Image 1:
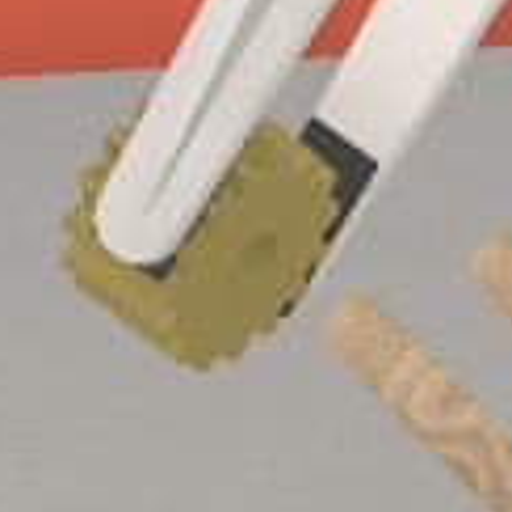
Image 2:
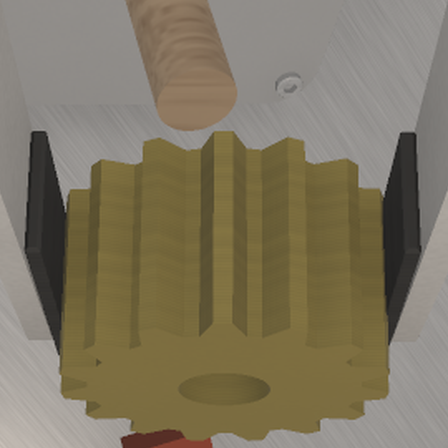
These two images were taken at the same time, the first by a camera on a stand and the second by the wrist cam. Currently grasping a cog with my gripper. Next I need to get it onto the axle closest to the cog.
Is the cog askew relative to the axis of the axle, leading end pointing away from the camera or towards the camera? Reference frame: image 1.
towards
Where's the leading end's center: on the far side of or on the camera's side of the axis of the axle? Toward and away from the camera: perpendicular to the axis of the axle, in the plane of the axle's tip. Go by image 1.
far side
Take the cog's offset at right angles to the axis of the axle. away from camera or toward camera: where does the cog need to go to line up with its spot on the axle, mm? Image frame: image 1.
toward camera, 1 mm
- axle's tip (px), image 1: [342, 314]
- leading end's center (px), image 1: [253, 264]
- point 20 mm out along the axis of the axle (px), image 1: [253, 225]
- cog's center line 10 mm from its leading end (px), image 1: [209, 230]
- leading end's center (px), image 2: [225, 217]
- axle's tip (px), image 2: [197, 100]
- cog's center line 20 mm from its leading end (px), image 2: [224, 364]
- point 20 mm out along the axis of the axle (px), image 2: [233, 219]
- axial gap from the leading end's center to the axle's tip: 16 mm
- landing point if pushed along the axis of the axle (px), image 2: [196, 125]
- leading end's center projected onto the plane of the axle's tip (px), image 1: [323, 334]
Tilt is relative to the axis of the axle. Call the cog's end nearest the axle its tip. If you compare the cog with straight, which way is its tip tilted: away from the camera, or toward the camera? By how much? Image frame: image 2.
Toward the camera, 9 degrees
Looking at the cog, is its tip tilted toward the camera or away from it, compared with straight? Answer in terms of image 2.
toward
